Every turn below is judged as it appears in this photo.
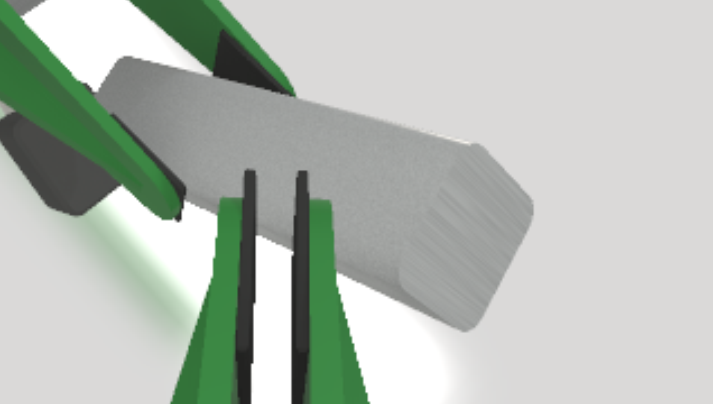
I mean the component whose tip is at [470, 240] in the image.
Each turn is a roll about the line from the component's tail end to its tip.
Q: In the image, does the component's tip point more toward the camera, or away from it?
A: Toward
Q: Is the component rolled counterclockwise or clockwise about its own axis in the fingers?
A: Counterclockwise
